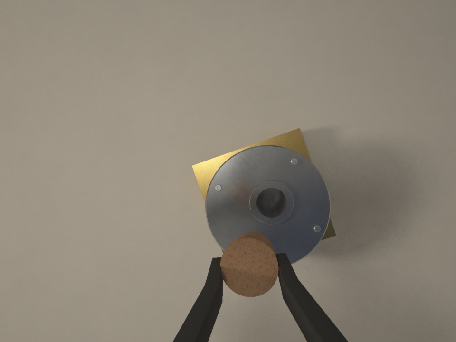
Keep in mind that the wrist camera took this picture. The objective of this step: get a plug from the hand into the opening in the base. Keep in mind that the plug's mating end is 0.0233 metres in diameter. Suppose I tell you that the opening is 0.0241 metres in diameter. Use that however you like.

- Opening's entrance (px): (271, 202)
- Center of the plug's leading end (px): (253, 252)
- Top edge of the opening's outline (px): (271, 187)
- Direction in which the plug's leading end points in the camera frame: [0.15, 0.03, 0.99]
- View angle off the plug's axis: 14 degrees
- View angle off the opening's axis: 11 degrees
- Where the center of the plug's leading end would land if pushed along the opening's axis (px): (248, 215)
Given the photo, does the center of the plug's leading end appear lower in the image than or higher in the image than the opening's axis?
Lower
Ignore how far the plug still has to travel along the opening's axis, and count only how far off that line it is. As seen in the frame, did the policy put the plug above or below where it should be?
Below
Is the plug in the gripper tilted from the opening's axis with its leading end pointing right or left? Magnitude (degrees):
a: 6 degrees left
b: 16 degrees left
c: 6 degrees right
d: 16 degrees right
c
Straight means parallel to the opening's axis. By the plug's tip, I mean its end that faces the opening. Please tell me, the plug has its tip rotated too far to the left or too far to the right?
Too far to the right.
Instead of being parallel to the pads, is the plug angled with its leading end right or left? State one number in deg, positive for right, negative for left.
6
